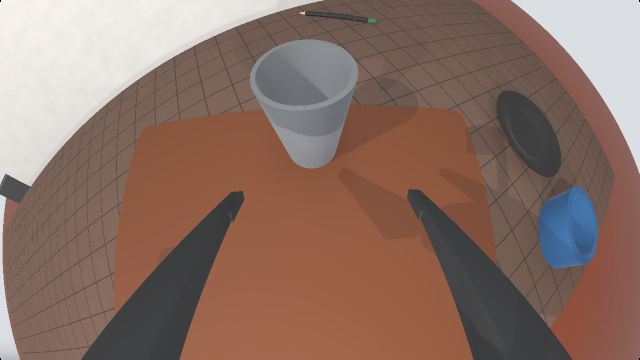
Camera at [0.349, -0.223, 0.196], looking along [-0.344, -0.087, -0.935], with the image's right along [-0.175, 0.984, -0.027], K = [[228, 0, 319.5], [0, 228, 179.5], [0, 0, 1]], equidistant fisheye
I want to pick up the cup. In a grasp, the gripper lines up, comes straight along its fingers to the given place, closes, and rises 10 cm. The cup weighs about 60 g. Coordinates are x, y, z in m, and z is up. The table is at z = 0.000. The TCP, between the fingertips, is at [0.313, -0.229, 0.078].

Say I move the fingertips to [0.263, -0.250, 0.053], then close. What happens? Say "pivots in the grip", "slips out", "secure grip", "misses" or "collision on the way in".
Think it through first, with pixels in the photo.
Open fingertips: [248, 138] and [371, 135]
Their height above the table: 0.053 m
Way in: clear.
The fingers overlap it by 0.015 m from their tips.
They meet a corner or a slope.
That's too steep for friction to hold.
Answer: slips out
